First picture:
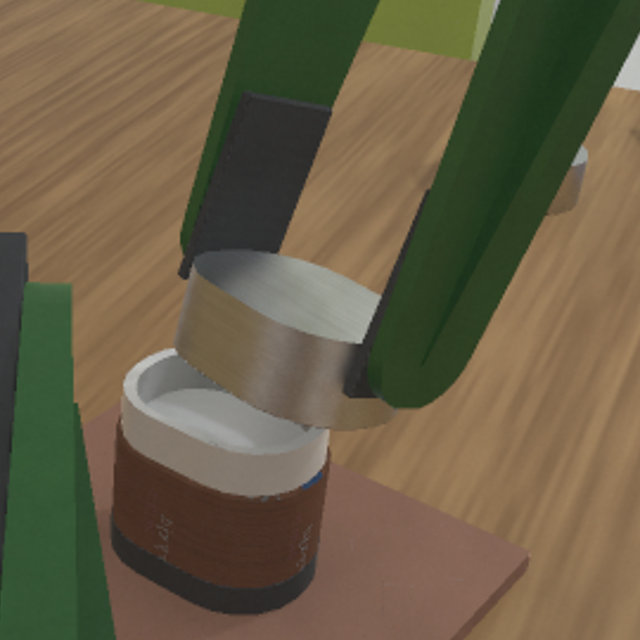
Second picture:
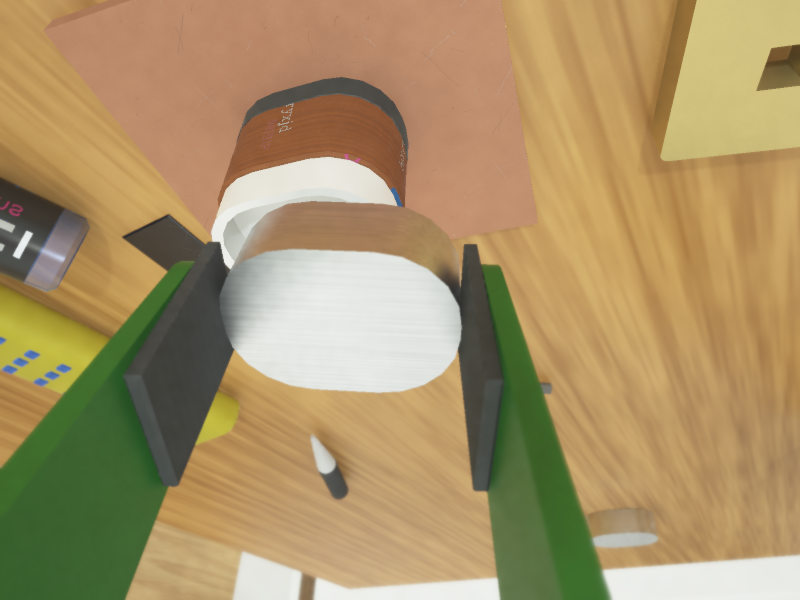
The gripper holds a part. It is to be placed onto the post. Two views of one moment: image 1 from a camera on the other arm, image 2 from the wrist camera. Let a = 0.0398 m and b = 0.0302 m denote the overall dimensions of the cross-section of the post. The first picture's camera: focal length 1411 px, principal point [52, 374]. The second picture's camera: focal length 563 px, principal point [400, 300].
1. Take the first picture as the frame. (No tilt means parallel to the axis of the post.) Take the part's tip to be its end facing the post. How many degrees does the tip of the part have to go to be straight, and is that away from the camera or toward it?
10°, away from the camera
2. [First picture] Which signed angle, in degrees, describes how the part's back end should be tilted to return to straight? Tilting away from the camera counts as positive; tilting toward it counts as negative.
-10°
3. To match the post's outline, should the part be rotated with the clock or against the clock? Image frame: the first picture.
against
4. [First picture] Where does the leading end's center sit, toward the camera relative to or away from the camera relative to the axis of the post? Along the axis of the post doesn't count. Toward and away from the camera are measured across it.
Toward
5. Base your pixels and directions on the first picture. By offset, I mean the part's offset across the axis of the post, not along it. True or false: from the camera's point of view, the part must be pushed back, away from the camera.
True
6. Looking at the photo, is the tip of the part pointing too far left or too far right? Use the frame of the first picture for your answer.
It's pointing too far left.
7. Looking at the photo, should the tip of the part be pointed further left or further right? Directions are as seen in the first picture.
It should be pointed further right.
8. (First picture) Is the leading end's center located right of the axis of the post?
Yes
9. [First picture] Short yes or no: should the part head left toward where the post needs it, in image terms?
Yes
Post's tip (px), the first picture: [226, 397]
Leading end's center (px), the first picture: [282, 375]
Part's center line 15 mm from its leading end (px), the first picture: [304, 298]
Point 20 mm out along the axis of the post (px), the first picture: [235, 304]
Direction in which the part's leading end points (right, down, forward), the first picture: [-0.19, 0.90, 0.38]
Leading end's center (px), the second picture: [352, 274]
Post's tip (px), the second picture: [305, 247]
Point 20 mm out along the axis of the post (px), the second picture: [290, 322]
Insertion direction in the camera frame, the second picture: [0.04, -0.79, 0.61]
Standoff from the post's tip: 9.9 mm
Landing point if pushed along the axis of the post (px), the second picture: [356, 238]
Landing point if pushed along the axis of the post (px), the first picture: [276, 421]
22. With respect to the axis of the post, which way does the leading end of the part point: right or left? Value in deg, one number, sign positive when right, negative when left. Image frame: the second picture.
5
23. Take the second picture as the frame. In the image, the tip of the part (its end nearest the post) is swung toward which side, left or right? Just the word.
right
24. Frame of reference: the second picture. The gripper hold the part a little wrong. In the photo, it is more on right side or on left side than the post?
Right side
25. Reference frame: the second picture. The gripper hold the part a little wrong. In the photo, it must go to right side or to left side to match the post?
Left side
